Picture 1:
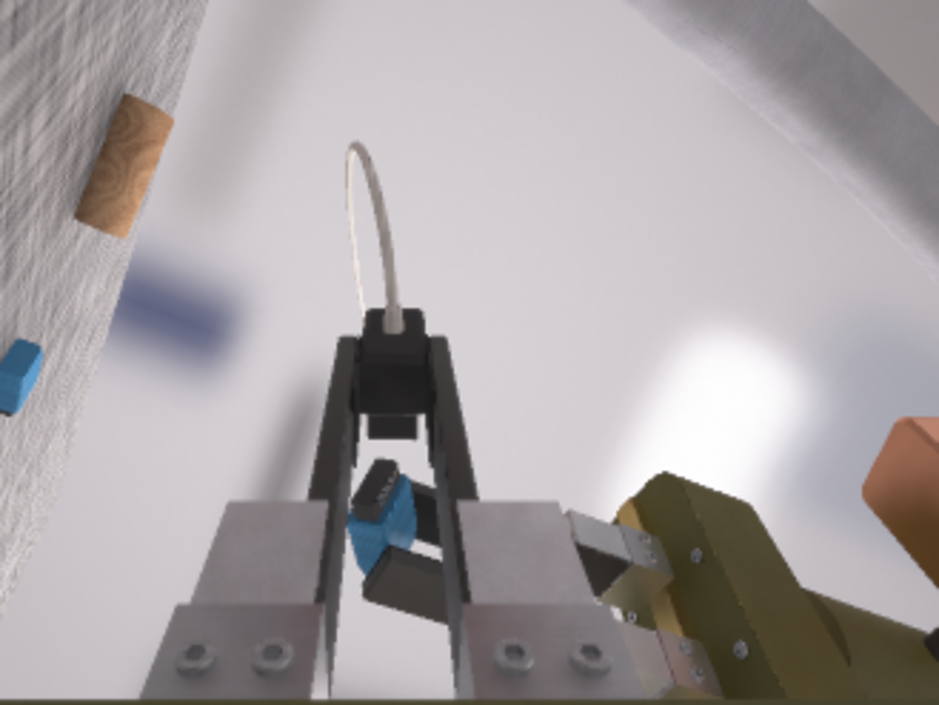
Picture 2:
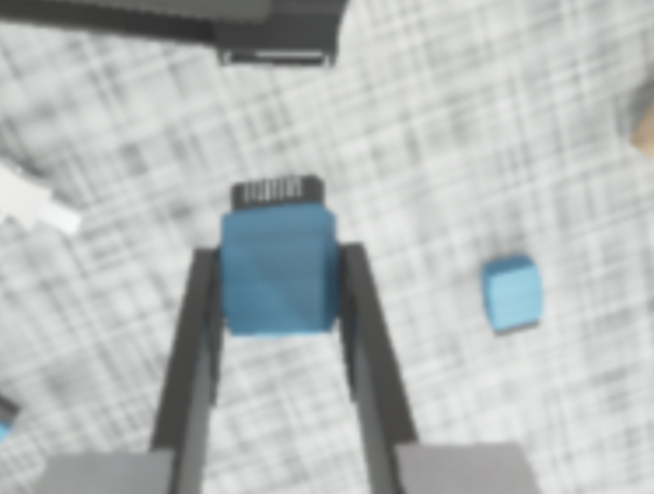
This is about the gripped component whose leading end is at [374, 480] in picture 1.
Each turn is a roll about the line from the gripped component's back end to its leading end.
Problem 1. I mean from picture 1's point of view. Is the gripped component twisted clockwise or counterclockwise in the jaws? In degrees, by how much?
Clockwise, 21°
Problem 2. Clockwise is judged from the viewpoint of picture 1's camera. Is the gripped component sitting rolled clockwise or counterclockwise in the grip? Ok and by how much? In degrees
Clockwise, 21°
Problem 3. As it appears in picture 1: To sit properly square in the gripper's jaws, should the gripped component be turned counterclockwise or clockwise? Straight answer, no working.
Counterclockwise
